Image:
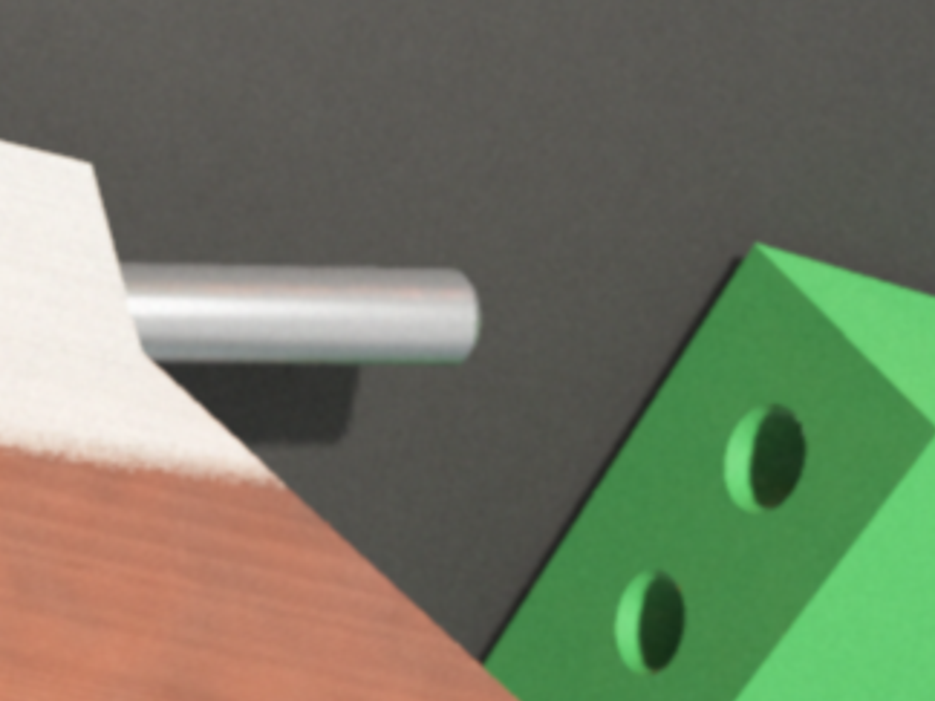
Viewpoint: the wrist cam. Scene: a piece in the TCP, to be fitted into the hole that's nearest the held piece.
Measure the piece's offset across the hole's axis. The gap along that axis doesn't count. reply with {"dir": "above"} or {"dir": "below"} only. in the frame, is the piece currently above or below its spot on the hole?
{"dir": "above"}
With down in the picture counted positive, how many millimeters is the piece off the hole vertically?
-3.8 mm
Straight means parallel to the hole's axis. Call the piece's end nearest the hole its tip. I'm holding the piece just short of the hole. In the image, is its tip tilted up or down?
Up
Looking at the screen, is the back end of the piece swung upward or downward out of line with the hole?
downward
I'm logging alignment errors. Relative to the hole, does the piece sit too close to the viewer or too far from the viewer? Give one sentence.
It sits too close to the viewer.
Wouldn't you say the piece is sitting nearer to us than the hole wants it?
Yes
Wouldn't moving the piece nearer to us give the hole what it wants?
No
